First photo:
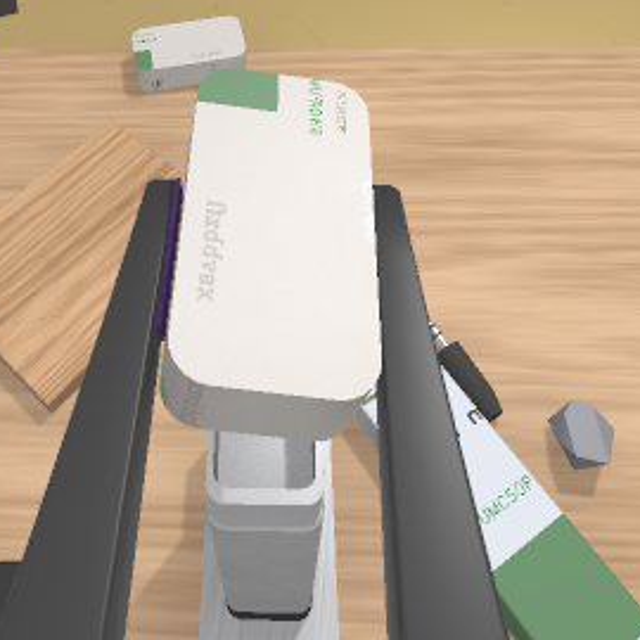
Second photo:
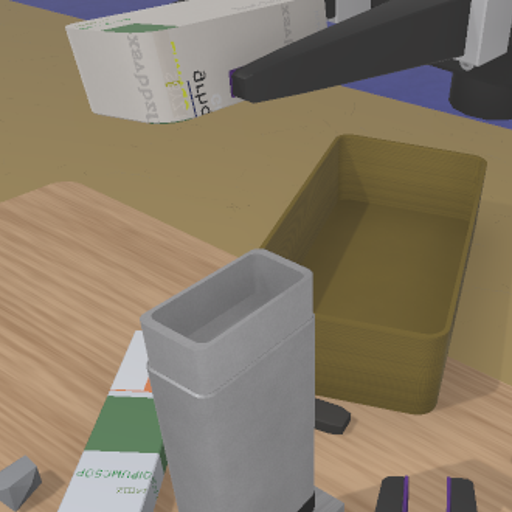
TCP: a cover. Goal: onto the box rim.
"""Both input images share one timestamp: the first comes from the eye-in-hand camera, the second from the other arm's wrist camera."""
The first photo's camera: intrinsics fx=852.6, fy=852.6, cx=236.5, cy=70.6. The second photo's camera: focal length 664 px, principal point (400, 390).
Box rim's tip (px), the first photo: (264, 380)
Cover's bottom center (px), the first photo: (262, 264)
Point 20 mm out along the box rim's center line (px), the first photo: (263, 337)
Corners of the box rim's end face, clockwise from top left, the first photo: (215, 276), (315, 276), (324, 505), (204, 503)
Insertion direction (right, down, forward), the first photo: [0.04, 0.67, 0.75]
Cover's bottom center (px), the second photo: (220, 88)
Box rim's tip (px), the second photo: (231, 294)
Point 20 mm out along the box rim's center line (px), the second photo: (224, 227)
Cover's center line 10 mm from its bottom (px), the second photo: (209, 36)
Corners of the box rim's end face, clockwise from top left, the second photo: (133, 319), (258, 246), (317, 272), (198, 354)
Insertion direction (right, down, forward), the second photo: [-0.09, 0.73, 0.68]
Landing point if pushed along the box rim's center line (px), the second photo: (238, 289)
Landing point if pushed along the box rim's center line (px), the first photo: (266, 394)

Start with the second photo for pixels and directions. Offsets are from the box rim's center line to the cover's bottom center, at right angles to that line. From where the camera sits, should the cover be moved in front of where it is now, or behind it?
in front

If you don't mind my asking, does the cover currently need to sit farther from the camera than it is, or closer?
closer

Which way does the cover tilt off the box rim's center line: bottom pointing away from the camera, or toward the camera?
Toward

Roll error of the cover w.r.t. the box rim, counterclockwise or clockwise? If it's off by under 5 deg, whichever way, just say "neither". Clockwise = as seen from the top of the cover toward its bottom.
neither

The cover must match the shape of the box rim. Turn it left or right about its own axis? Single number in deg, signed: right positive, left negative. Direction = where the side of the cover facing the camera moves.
2
